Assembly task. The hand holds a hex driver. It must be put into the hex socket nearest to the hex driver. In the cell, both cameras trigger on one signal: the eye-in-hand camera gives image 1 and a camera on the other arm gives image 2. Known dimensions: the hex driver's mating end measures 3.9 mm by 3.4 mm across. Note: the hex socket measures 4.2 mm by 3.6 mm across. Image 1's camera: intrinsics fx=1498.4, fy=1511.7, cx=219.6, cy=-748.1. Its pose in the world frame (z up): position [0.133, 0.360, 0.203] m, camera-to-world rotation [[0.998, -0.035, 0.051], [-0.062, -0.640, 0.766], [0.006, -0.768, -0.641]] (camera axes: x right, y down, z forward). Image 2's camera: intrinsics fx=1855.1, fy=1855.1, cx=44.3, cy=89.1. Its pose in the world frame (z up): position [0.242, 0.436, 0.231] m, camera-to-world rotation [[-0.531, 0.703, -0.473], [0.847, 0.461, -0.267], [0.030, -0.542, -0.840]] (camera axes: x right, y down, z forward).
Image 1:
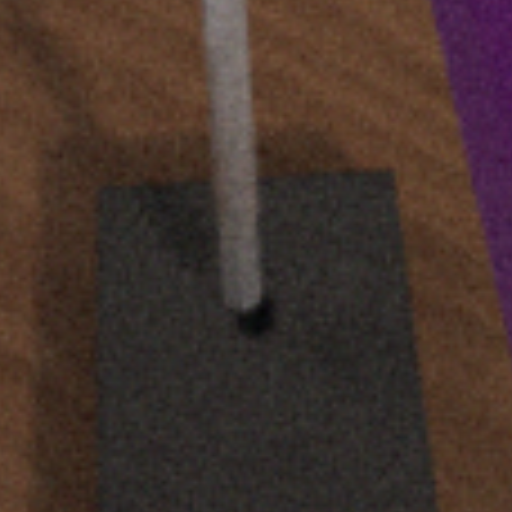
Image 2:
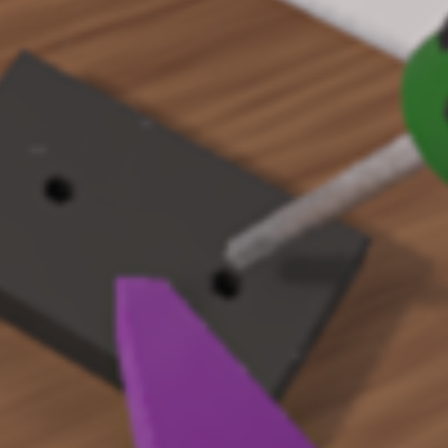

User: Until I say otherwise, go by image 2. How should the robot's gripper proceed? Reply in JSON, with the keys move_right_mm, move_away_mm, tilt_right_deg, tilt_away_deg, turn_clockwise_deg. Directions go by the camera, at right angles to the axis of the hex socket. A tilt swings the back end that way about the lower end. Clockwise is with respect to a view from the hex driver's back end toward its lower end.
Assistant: {"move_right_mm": -0.5, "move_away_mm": -1.3, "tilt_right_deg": -22, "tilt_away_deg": 5, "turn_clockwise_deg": -2}
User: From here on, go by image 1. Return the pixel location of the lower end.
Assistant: (242, 293)
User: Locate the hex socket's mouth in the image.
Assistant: (255, 312)
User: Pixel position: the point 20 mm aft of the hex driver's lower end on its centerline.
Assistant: (231, 127)
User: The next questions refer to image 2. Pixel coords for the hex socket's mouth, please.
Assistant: (227, 283)
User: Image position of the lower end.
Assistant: (239, 254)
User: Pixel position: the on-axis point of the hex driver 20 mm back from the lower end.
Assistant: (324, 205)
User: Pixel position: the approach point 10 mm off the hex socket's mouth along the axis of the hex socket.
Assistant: (237, 243)
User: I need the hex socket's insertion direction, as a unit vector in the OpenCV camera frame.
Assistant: [-0.03, 0.54, 0.84]
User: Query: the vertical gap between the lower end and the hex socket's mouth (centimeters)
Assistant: 0.5
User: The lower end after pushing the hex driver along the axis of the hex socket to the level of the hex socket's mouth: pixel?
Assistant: (234, 275)
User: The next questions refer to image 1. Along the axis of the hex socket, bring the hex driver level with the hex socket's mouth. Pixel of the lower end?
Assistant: (241, 311)
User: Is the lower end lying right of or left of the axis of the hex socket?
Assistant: Left
